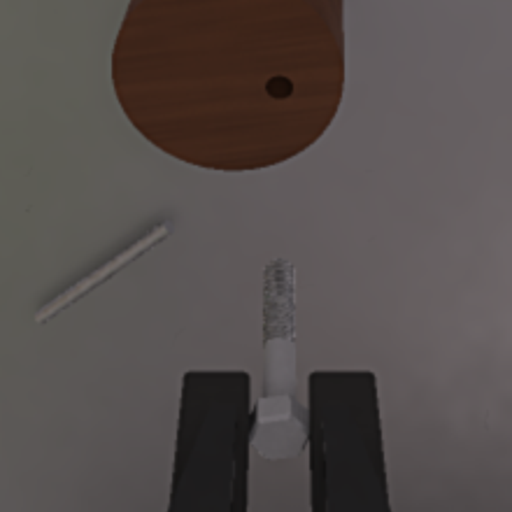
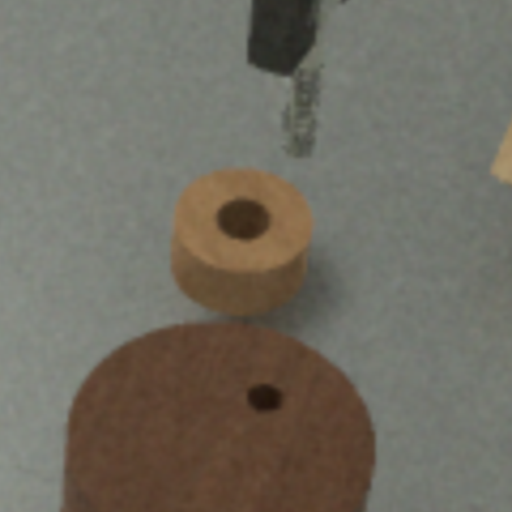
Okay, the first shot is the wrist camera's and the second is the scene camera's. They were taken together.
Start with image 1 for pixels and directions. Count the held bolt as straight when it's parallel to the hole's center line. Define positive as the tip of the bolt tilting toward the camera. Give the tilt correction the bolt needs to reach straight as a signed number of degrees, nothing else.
3
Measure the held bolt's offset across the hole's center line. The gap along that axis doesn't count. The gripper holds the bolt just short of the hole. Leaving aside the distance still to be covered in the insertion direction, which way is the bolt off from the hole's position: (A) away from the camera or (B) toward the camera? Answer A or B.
B
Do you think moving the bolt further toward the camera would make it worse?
Yes
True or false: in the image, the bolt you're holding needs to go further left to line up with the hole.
True
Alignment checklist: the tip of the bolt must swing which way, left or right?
right
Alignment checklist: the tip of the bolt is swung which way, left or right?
left
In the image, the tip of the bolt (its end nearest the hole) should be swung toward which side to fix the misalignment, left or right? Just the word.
right
